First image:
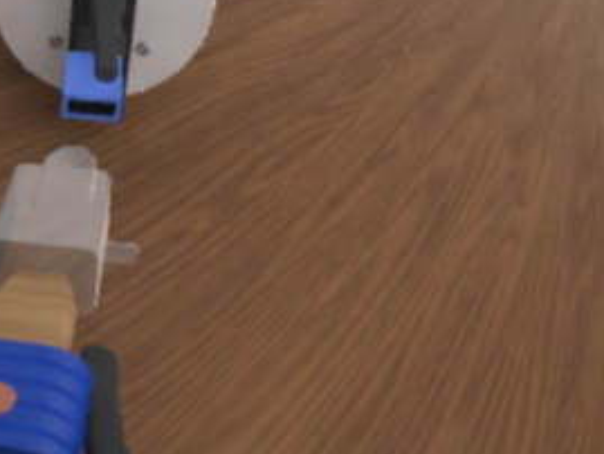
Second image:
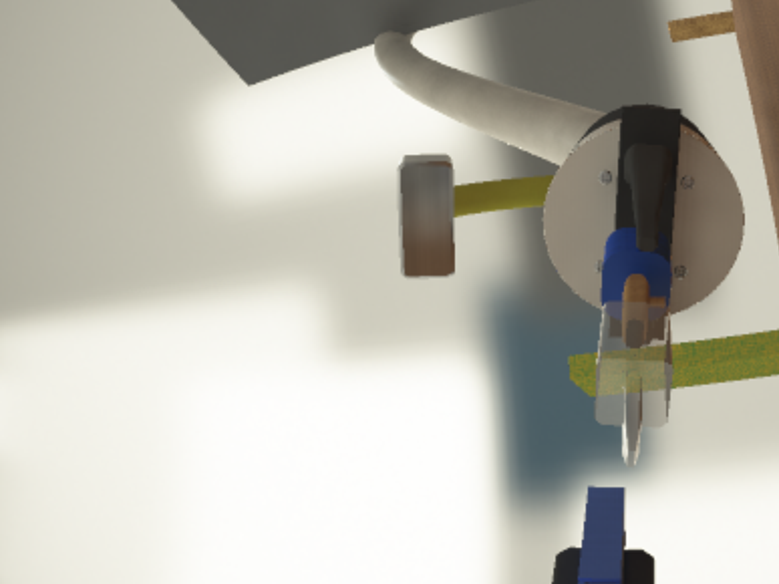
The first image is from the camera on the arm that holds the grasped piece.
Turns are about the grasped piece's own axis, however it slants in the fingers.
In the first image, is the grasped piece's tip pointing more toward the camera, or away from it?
Away
